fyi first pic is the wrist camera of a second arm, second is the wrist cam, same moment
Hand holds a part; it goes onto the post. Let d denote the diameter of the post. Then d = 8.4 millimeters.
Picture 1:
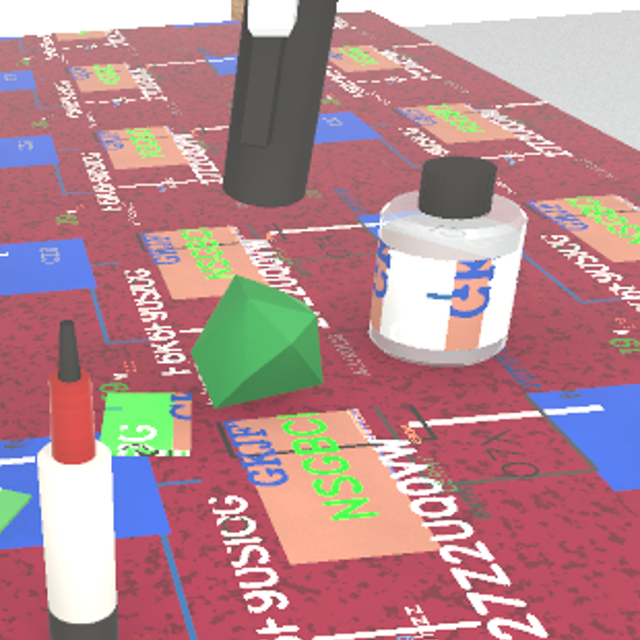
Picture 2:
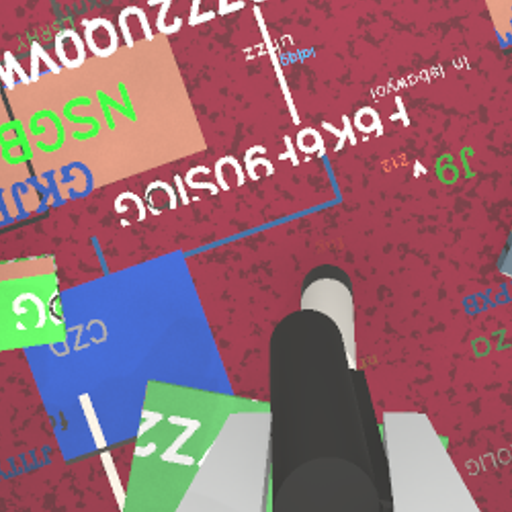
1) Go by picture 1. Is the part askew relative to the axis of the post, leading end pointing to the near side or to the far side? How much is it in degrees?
5° to the far side
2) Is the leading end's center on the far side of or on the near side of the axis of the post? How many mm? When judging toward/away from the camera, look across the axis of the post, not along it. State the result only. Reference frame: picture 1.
3 mm to the near side
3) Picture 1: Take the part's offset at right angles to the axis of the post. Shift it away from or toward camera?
Away
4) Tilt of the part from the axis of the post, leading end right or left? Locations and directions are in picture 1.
left
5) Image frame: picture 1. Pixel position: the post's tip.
(66, 322)
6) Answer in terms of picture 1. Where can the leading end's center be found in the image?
(263, 190)
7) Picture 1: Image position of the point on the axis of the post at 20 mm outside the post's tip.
(60, 210)
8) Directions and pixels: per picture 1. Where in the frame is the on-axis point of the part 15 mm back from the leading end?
(277, 95)
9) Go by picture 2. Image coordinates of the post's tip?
(326, 447)
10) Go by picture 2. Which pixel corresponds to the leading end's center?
(306, 347)
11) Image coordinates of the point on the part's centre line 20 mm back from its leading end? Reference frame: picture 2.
(312, 400)
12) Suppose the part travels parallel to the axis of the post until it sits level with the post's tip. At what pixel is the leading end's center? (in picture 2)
(309, 287)
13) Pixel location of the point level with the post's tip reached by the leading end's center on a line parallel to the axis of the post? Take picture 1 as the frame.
(257, 325)
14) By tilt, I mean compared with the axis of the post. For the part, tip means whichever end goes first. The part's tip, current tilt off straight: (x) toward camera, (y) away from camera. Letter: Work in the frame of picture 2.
y
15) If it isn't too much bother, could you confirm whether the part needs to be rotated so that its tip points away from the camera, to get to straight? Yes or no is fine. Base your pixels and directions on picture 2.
No
